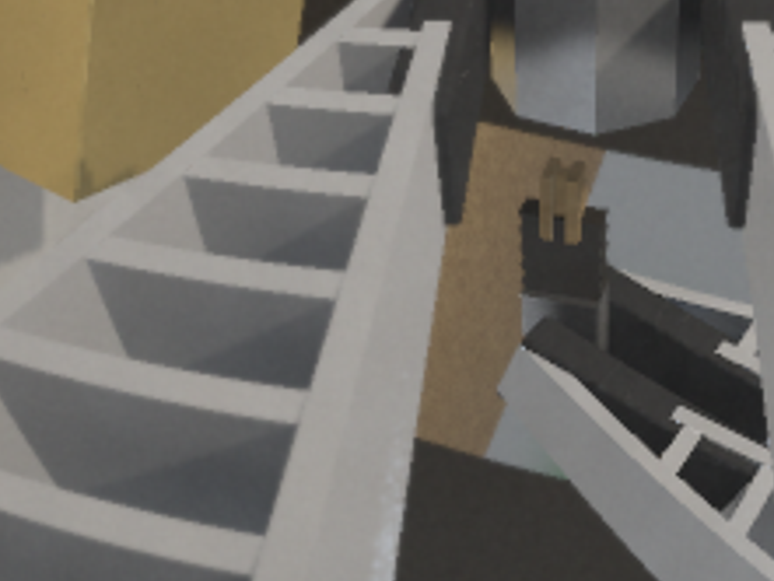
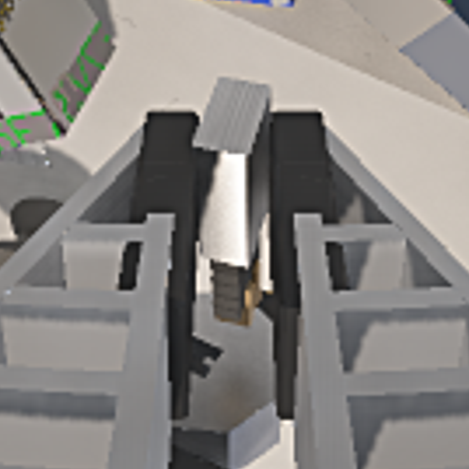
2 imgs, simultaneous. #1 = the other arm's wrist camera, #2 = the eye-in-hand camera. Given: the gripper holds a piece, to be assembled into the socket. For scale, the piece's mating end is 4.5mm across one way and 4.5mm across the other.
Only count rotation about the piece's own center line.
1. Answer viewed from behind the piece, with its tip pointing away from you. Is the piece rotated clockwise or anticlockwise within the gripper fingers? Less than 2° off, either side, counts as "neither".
clockwise
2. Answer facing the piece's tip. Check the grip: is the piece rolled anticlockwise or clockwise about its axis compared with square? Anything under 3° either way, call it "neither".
anticlockwise
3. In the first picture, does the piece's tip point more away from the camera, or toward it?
toward
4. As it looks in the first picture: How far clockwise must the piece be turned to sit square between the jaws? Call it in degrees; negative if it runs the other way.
16
